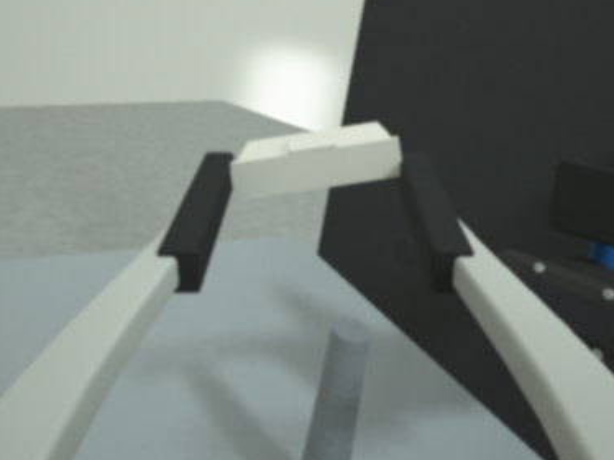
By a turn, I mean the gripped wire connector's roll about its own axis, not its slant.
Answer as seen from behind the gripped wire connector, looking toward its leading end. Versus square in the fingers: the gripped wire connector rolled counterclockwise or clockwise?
Counterclockwise
